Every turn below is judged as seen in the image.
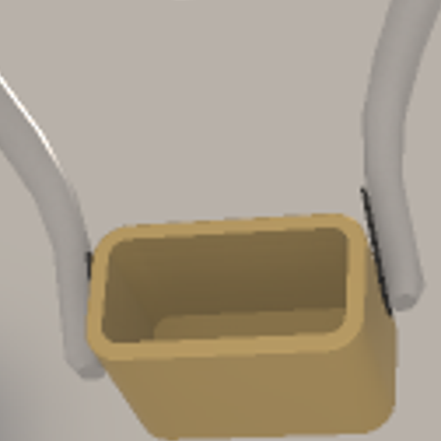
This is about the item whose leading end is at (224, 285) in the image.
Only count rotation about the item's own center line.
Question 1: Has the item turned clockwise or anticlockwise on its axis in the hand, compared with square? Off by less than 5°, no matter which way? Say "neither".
clockwise

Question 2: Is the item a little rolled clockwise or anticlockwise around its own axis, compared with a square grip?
clockwise
